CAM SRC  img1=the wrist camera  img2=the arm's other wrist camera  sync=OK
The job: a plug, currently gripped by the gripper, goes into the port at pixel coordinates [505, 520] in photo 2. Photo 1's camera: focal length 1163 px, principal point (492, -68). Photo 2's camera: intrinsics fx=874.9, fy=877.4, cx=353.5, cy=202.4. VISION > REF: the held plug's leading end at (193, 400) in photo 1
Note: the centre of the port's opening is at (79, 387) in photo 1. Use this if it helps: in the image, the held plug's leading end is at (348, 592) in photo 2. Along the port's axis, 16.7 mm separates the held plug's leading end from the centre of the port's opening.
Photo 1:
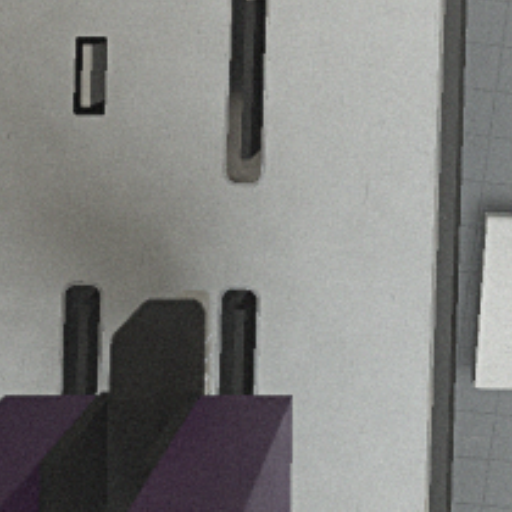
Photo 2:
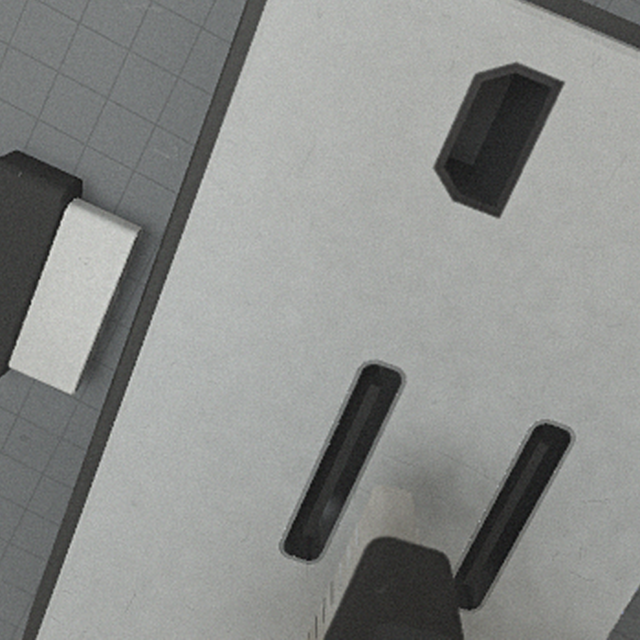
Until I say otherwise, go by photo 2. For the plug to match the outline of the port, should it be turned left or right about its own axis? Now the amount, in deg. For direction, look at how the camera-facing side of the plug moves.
1° right
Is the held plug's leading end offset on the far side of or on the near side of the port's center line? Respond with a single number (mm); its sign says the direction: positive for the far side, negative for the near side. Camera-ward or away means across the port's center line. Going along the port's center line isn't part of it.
-6.8
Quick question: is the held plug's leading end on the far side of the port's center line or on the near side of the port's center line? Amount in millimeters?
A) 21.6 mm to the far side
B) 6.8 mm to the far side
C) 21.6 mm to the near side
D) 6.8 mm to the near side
D
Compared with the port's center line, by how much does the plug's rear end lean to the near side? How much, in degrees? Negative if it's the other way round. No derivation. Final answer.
0
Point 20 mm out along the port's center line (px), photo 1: (30, 441)
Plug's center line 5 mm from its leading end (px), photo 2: (348, 625)
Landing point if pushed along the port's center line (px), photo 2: (345, 501)
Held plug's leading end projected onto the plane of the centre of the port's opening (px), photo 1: (219, 359)
